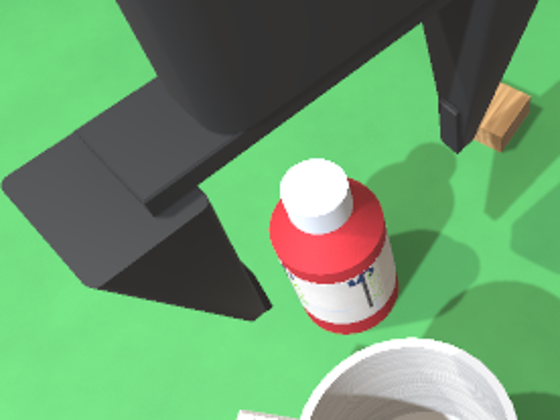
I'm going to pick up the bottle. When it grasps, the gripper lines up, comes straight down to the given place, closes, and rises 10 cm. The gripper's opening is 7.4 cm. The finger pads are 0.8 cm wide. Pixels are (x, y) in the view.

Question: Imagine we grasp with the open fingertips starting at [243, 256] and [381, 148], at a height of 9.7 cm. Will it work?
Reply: Yes
